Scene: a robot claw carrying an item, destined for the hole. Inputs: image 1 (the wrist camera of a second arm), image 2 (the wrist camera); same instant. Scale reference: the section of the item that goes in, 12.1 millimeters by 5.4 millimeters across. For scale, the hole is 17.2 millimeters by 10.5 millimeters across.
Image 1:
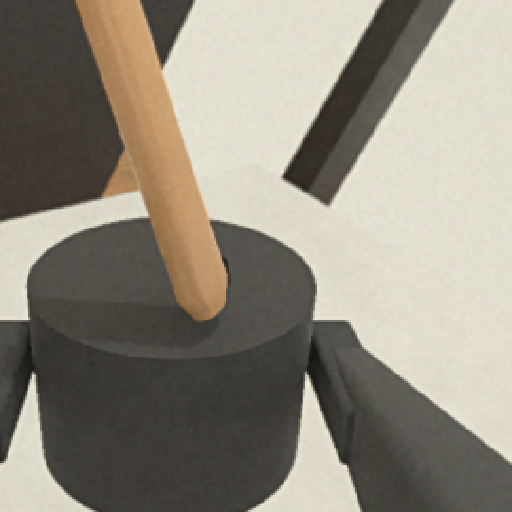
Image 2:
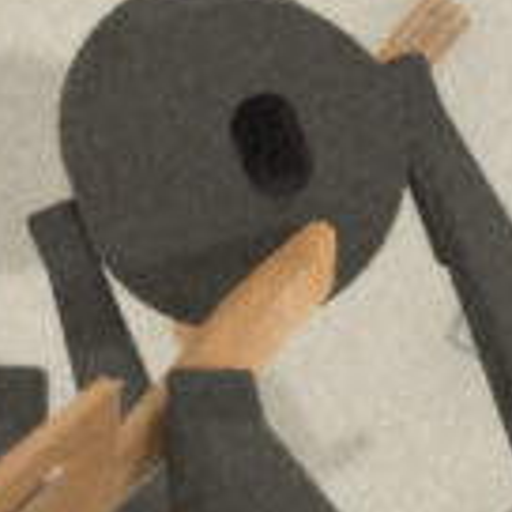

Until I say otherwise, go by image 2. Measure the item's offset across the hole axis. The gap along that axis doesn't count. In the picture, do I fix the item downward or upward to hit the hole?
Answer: Fix it upward in the picture.

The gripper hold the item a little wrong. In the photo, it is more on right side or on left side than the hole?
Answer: Right side

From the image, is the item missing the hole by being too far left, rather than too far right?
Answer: No

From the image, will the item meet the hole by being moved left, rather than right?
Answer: Yes

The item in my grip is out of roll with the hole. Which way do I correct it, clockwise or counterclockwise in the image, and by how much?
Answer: Counterclockwise, by 24°.

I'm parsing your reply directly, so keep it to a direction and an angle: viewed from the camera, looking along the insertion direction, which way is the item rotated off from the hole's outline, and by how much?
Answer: clockwise 24°

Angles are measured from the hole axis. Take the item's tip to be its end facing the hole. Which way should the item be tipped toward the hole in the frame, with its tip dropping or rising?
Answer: rising

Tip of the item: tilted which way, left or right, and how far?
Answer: 23° to the right

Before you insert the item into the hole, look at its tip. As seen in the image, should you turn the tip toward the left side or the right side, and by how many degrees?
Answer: The left side, 23 degrees

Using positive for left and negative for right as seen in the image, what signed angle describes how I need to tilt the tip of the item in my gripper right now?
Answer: 23°
